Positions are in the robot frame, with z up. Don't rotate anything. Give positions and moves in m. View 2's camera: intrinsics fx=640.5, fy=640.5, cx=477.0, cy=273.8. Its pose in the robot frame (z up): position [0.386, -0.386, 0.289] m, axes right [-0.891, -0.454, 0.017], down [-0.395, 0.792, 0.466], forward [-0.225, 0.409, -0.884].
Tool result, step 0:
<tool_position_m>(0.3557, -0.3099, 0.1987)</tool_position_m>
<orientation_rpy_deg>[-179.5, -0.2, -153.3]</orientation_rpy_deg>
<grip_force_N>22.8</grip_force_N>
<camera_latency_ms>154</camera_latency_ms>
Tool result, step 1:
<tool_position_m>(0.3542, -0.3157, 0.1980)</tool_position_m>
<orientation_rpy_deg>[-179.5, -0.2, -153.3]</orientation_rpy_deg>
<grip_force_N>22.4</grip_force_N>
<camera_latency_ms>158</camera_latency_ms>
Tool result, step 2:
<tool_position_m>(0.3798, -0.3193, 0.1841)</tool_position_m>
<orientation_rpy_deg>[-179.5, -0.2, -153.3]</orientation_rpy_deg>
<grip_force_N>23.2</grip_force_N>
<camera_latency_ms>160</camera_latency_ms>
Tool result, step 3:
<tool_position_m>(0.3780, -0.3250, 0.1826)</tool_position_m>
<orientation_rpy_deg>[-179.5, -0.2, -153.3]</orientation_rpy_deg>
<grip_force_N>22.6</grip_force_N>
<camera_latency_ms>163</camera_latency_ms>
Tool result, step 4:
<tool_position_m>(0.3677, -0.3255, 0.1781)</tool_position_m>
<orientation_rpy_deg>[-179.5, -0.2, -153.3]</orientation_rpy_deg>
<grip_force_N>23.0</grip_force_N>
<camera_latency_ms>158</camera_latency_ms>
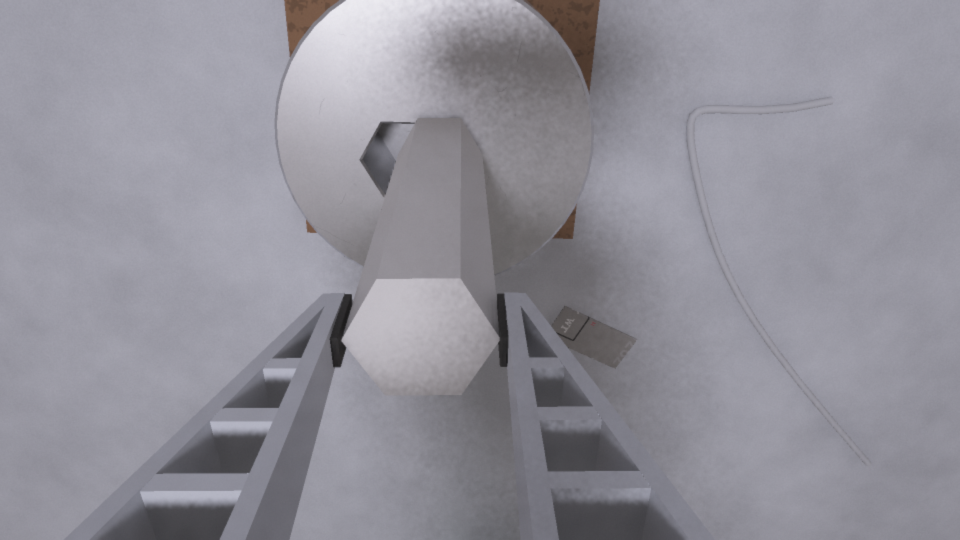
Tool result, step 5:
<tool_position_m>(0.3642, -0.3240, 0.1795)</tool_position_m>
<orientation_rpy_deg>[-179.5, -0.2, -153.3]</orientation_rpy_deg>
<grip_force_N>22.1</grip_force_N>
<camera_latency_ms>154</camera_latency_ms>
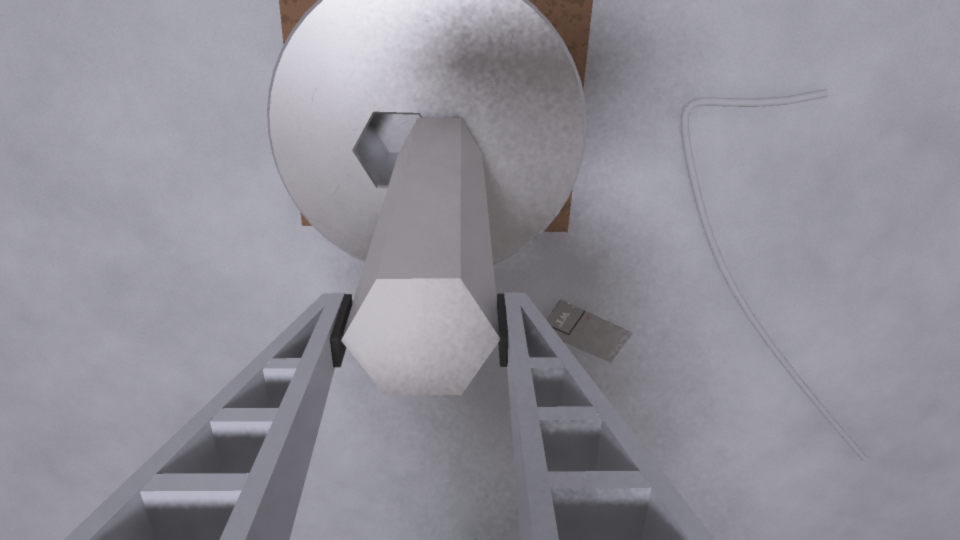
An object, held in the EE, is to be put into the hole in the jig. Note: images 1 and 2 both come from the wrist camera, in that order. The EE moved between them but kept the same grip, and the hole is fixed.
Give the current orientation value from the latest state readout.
[-179.5, -0.2, -153.3]
